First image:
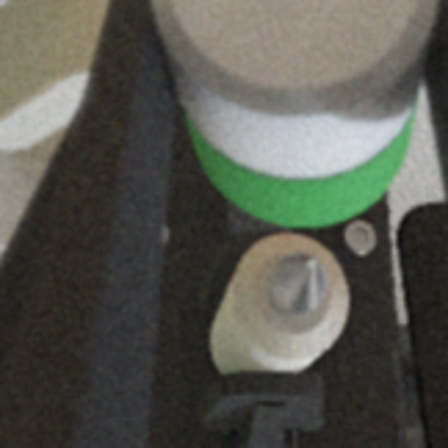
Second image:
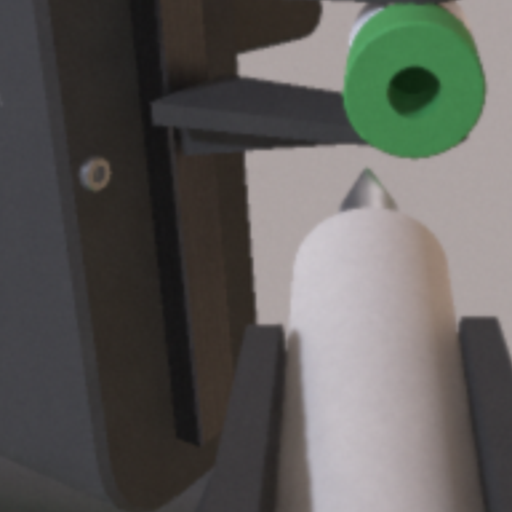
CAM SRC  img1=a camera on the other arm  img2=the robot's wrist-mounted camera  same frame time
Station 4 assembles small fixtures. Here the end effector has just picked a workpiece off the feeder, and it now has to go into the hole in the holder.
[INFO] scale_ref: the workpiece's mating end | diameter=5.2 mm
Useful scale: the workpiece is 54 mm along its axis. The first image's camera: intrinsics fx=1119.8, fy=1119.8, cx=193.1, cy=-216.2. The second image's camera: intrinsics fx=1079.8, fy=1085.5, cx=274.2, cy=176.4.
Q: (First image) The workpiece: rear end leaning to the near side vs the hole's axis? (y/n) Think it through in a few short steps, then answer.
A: Tip at (312, 264)
50 mm back along its center line: (258, 339)
If it were straight, that would be at (316, 354)
The difference has a component of 13.9 px to the far side
At about 8.79 px/mm, that's 13.9 / 8.79 = 1.6 mm
Its rear end leans asin(1.6 / 50) = 2° that way, so its tip points to the near side
=> no

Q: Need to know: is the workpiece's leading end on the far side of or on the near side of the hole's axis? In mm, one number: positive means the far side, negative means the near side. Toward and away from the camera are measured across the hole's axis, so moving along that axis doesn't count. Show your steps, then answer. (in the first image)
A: The first image: tip at (312, 264), hole at (300, 113)
The second image: tip at (367, 171), hole at (414, 92)
Let g be the gap along the axis, d the offset away from the first image's camera, and s the offset to the right in the first image
s ≈ 0.4 mm
In the first image it looks 12.9 mm out along the axis: 0.32 g - 0.95 d + 0.01 s = 12.9
In the second image it looks -4.7 mm across the axis (right is positive): 1.0 d + 0.05 s = -4.7
Solving: g = 26.3 mm, d = -4.7 mm
=> -4.7

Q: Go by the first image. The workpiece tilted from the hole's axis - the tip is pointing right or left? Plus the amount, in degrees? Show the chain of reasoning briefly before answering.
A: Tip at (312, 264)
50 mm back along its center line: (258, 339)
If it were straight, that would be at (316, 354)
The difference has a component of 57.4 px left
At about 7.96 px/mm, that's 57.4 / 7.96 = 7.2 mm
Its rear end leans asin(7.2 / 50) = 8° that way, so its tip points right
=> right, 8°

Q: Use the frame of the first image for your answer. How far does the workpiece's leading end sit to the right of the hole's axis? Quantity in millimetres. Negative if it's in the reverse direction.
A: 0.4
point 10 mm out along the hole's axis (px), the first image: (302, 155)
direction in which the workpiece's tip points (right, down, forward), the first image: [0.05, -0.55, -0.83]
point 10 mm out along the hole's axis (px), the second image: (416, 119)
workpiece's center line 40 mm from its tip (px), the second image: (378, 507)
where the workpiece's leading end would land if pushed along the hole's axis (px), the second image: (371, 90)
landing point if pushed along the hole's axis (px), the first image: (309, 179)

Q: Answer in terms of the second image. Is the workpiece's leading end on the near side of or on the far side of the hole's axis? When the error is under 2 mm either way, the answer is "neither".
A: neither
